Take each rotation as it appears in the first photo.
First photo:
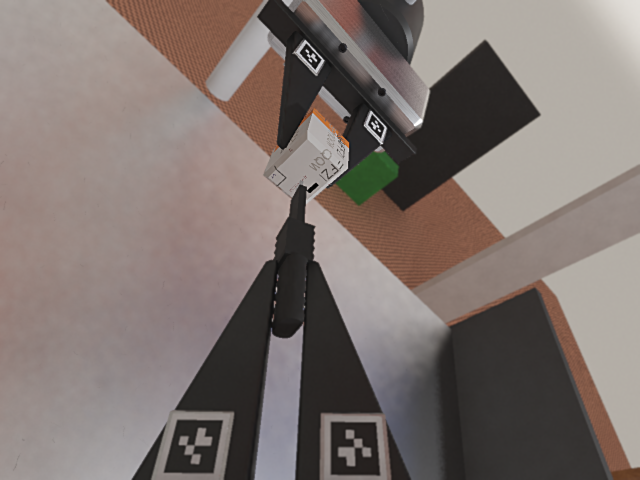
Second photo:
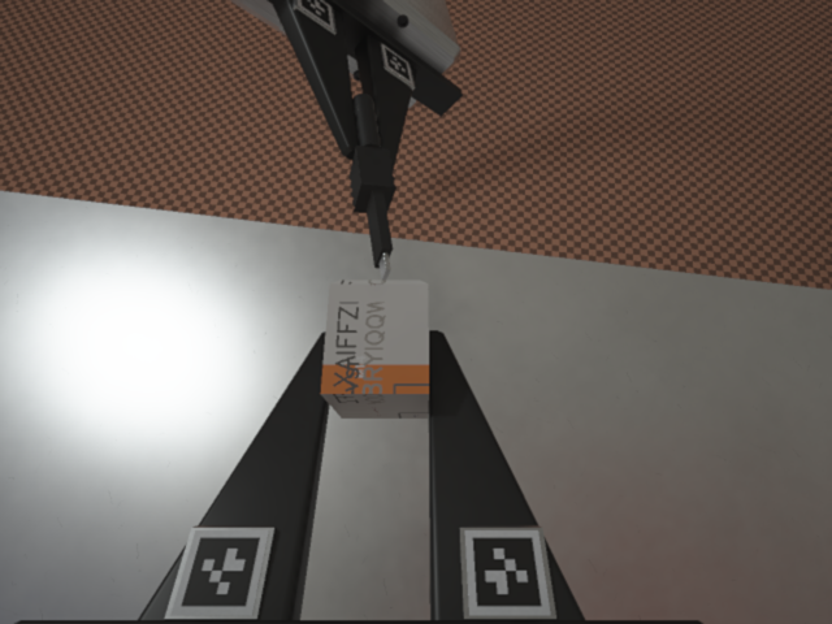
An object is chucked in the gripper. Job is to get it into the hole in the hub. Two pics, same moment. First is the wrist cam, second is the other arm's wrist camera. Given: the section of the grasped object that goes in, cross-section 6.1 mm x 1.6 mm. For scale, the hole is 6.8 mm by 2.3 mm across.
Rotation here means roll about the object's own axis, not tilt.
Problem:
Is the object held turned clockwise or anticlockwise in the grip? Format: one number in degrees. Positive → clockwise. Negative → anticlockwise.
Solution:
25
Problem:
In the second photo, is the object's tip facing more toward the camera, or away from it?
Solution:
Toward
